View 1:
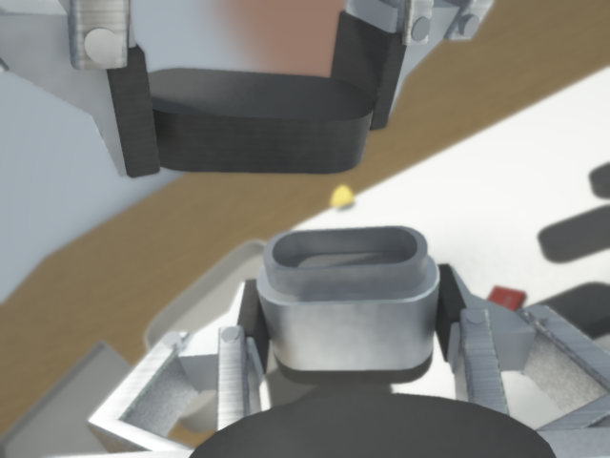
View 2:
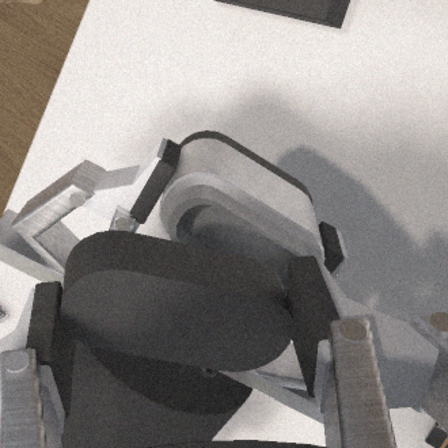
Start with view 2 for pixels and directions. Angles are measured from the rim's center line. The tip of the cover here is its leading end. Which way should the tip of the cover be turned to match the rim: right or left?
Right
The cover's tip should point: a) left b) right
b
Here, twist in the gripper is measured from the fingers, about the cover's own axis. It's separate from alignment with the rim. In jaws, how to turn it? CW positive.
-23.2°
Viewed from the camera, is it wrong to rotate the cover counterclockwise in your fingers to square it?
No
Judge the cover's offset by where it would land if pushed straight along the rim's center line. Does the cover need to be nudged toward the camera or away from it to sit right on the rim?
Away from it
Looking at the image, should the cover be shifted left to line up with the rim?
No
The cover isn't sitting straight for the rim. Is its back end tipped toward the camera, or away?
Away
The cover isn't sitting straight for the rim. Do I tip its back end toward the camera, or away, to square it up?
Toward
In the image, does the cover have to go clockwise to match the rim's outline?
Yes.
